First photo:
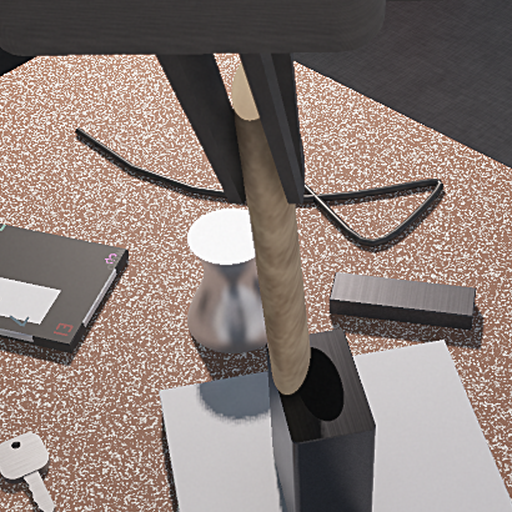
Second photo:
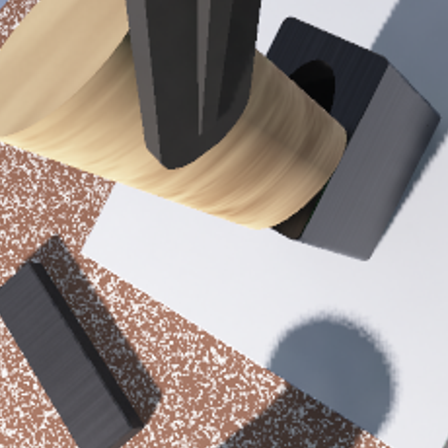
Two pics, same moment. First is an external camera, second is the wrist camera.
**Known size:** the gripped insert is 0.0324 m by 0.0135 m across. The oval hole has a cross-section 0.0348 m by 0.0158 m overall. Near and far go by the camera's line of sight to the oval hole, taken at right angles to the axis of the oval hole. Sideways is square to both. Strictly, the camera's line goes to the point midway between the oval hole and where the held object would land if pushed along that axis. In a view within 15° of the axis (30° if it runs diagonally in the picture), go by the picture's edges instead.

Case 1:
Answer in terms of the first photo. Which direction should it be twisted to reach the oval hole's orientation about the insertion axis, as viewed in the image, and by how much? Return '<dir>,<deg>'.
counterclockwise,17
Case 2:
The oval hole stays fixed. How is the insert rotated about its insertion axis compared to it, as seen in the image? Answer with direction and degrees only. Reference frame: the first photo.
clockwise 17 degrees
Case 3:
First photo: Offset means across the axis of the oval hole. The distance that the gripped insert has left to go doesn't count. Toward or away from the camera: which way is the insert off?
Away from the camera
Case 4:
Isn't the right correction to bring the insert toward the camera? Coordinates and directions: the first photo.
Yes
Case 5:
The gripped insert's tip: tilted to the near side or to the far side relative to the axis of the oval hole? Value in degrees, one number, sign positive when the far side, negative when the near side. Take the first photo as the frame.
+2
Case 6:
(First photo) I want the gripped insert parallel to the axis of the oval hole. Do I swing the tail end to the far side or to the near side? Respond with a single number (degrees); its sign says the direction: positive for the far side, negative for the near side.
+2
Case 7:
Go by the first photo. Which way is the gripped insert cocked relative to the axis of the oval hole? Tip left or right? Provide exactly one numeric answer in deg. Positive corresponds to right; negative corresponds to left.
+3
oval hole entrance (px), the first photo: [319, 383]
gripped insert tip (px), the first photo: [291, 358]
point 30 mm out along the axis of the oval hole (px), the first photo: [318, 324]
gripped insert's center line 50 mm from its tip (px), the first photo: [278, 260]
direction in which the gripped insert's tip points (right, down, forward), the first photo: [0.08, 0.66, 0.75]
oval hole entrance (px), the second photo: [291, 125]
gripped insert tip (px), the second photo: [293, 176]
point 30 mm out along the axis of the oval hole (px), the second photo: [247, 98]
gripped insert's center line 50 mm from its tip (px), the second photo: [228, 138]
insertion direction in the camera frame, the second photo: [0.41, 0.21, 0.89]
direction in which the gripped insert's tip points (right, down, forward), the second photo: [0.35, 0.21, 0.91]
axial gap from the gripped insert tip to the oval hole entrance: 3.7 mm
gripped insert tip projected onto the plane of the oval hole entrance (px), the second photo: [298, 178]
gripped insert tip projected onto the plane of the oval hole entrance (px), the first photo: [291, 365]
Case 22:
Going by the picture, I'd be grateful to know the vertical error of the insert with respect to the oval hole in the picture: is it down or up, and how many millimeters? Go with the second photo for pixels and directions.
Down, 10.3 mm
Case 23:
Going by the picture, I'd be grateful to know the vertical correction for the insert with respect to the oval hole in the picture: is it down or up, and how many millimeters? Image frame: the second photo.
Up, 10.3 mm
